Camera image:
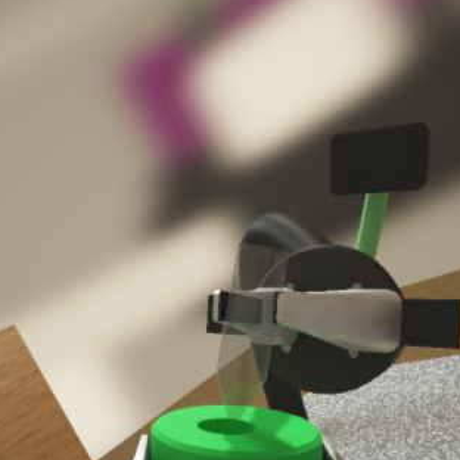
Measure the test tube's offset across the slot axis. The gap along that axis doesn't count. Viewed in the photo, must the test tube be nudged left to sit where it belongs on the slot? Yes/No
Yes

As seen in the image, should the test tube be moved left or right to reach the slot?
Left

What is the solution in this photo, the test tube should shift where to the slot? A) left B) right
A

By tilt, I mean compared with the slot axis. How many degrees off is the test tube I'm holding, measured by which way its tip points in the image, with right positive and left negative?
-8°

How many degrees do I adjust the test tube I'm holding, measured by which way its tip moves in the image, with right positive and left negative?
8°

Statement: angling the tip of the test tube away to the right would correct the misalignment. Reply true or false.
true
